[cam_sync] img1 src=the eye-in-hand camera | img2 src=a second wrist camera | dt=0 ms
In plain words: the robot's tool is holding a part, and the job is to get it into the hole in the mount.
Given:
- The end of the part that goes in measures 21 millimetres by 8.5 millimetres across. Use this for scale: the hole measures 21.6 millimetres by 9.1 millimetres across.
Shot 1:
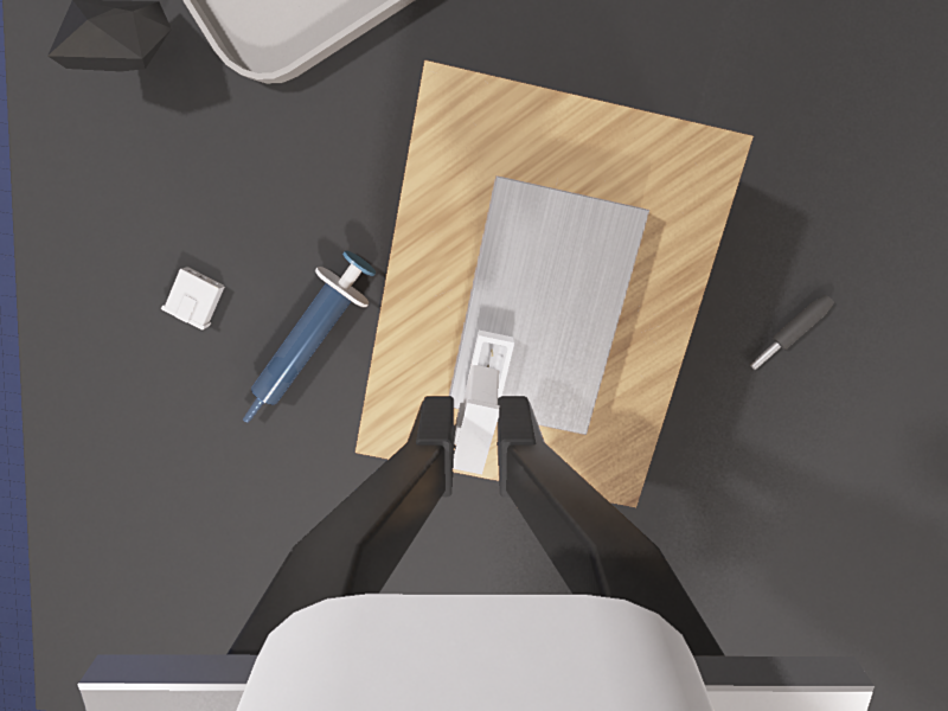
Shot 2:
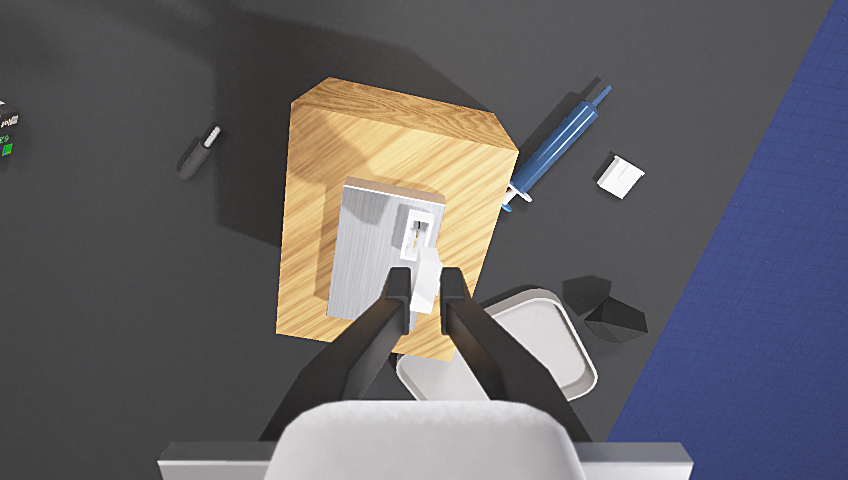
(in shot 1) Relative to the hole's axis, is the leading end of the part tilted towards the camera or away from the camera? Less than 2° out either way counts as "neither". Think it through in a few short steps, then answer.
Leading end at (478, 395)
20 mm back along its center line: (475, 432)
If it were straight, that would be at (478, 419)
The difference has a component of 13.6 px away from the camera
At about 3.31 px/mm, that's 13.6 / 3.31 = 4.1 mm
Its tail end leans asin(4.1 / 20) = 12° that way, so its leading end points towards the camera
Answer: Towards
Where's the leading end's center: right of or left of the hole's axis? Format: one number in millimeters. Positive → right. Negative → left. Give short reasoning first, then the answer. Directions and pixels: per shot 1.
Leading end at (478, 395), hole at (488, 373)
Gap along the axis ≈ 25.9 mm
Pushed straight in, it lands at (478, 370)
Its miss has a component of 10.5 px left
Scale that way ≈ 2.86 px/mm
Offset = 10.5 / 2.86 = 3.7 mm
Answer: -3.7
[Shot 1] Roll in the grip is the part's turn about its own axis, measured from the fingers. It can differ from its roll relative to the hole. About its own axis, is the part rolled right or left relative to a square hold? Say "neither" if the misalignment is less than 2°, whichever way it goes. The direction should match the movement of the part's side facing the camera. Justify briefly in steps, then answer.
Across its leading end, its midline runs from (465, 392) to (491, 398)
Square in the fingers, that would run from (464, 395) to (492, 395)
So it's rolled about 12° right
Answer: Right
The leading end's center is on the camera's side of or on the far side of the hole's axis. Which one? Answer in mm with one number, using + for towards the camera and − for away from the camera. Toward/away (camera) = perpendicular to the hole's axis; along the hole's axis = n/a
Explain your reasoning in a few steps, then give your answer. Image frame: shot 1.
Shot 1: leading end at (478, 395), hole at (488, 373)
Shot 2: leading end at (423, 267), hole at (416, 239)
Let g be the gap along the axis, d the offset away from shot 1's camera, and s the offset to the right in shot 1
s ≈ -3.7 mm
In shot 1 it looks 6.7 mm out along the axis: 0.3 g + 0.95 d + 0.03 s = 6.7
In shot 2 it looks 12.8 mm out along the axis: 0.47 g - 0.88 d + 0.07 s = 12.8
Solving: g = 25.9 mm, d = -1.0 mm
Answer: 1.0
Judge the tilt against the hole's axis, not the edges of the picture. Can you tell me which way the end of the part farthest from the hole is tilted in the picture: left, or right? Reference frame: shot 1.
Left
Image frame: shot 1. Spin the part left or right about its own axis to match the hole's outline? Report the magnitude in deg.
Left, 1°
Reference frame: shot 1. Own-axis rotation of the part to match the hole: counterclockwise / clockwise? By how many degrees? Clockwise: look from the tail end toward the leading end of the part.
Counterclockwise, 1°
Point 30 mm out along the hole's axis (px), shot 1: (490, 402)
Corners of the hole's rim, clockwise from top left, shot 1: (482, 341), (508, 346), (494, 404), (469, 399)
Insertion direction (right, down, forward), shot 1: [0.00, -0.27, 0.96]
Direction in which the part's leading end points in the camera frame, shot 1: [0.05, -0.47, 0.88]
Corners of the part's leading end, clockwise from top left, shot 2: (419, 244), (437, 248), (427, 290), (409, 286)
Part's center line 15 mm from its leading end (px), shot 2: (425, 279)
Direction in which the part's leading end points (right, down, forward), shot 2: [-0.04, -0.27, 0.96]
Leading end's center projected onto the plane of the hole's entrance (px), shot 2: (423, 241)
